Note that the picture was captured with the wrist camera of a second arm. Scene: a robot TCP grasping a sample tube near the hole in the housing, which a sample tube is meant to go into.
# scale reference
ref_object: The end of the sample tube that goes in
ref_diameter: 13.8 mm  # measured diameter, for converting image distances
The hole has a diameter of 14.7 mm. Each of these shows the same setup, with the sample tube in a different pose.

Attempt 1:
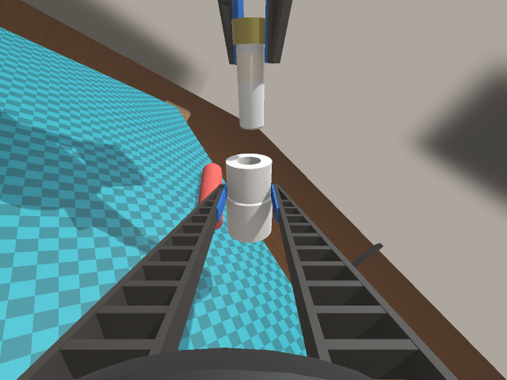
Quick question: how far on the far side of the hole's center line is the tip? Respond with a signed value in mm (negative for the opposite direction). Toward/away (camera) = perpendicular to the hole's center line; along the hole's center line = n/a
+3.0

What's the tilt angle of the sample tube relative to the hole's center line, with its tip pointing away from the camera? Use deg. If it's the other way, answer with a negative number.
+5.4

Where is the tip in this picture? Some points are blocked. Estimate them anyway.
(251,126)

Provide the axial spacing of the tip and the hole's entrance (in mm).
19.6

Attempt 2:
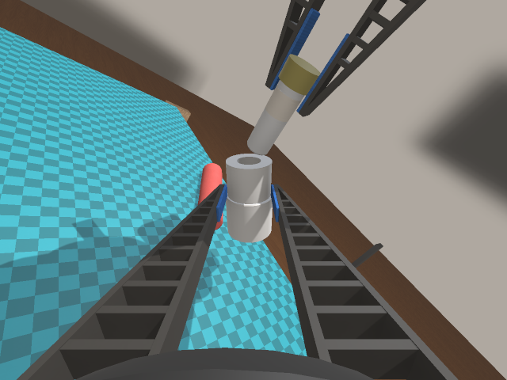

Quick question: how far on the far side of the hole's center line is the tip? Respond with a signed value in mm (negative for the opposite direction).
-0.8

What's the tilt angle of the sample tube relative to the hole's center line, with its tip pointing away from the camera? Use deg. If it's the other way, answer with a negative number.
+20.3

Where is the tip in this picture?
(257,147)

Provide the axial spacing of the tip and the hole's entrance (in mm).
8.1

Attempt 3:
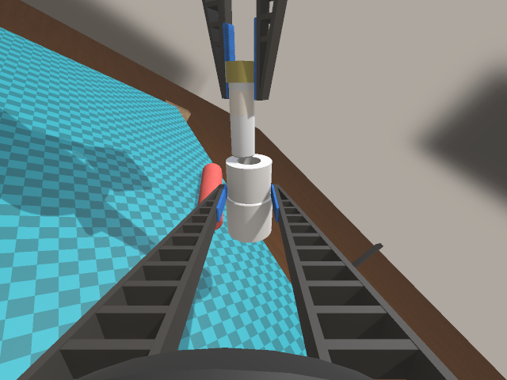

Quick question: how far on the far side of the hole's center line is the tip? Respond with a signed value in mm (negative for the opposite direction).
+1.6

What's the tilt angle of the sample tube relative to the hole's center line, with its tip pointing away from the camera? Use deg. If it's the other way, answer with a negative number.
0.0

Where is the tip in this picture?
(243,155)

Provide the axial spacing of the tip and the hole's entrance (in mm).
3.0

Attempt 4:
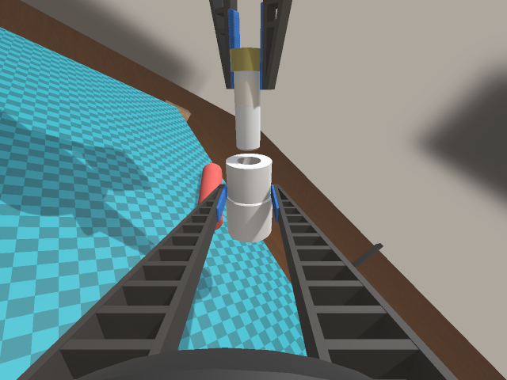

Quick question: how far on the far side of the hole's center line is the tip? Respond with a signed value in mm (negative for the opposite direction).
-0.2

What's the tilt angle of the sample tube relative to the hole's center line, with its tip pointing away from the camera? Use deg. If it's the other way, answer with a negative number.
-0.2

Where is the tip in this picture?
(248,147)

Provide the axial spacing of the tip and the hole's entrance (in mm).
8.0

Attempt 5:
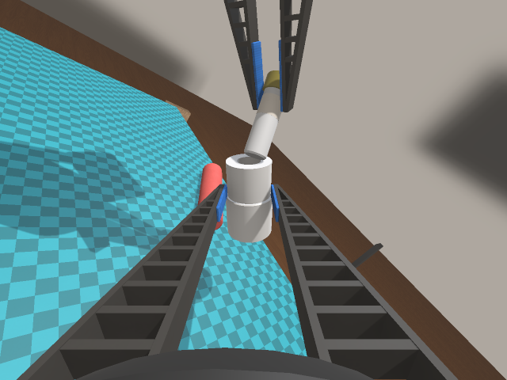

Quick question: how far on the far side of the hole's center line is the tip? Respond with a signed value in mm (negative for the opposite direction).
-3.0

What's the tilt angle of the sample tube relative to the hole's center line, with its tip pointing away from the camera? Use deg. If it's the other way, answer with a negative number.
-29.6

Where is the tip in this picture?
(254,156)

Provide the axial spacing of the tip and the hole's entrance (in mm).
3.7
